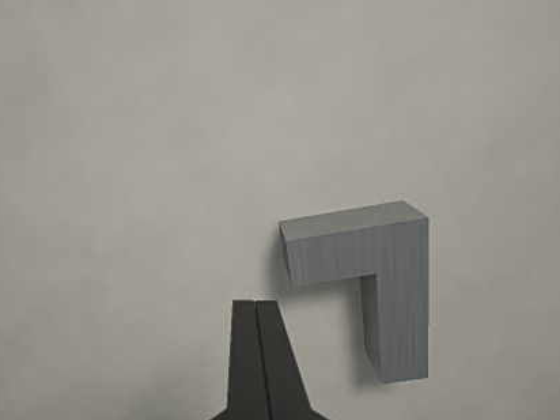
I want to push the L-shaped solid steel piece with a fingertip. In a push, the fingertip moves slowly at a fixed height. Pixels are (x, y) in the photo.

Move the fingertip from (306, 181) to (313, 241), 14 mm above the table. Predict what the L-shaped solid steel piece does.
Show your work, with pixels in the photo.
In the photo, it goes mostly down.
The center of mass is at (372, 279).
The push's line passes left of the center of mass.
Pushing down, left of the center of mass, turns it counterclockwise.
Answer: It slides, and turns counterclockwise by about 10° (seen from above).
